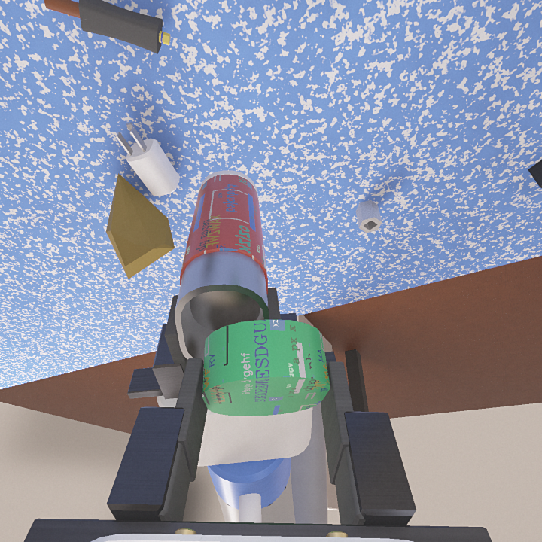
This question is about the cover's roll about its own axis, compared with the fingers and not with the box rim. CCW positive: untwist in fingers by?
+2°
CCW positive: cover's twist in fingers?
-2°
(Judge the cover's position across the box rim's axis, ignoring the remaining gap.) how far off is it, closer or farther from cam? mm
closer, 2 mm
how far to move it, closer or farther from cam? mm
farther, 2 mm
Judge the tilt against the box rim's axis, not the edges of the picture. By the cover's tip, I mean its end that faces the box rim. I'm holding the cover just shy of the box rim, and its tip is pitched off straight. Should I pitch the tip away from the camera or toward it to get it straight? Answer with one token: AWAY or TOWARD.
AWAY
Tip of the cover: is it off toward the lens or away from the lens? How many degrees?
Toward the lens, 21°
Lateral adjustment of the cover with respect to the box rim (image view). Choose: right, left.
Left
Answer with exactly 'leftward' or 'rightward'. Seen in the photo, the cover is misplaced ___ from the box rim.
rightward
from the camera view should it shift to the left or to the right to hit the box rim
to the left
